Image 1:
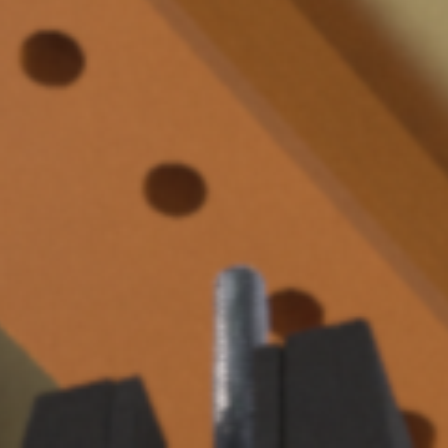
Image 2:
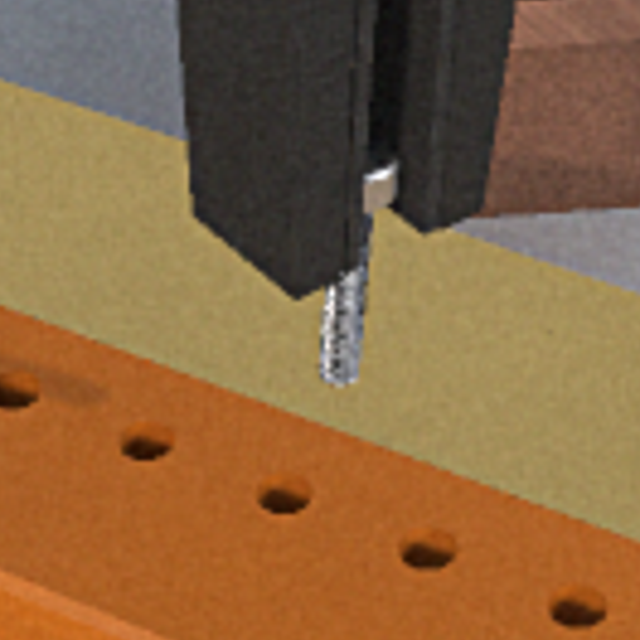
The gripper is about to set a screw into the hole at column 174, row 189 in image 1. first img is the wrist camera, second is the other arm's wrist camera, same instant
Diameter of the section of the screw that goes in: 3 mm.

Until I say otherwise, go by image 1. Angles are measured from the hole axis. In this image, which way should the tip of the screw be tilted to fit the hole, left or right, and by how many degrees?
Right, 6 degrees
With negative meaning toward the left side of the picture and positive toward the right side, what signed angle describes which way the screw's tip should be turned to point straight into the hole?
+6°
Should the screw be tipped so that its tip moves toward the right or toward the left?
Its tip should move toward the right.
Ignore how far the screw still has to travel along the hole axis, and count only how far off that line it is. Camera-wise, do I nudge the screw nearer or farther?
farther
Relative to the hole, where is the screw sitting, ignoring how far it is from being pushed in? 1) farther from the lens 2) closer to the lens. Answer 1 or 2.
2
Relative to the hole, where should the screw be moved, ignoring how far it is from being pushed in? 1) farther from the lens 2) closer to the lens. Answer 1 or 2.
1
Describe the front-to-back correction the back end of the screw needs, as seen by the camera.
Leaning away from the camera
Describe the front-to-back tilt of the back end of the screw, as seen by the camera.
Leaning toward the camera
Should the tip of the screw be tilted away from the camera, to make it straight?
No
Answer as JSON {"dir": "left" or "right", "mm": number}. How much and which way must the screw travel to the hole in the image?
{"dir": "left", "mm": 5}
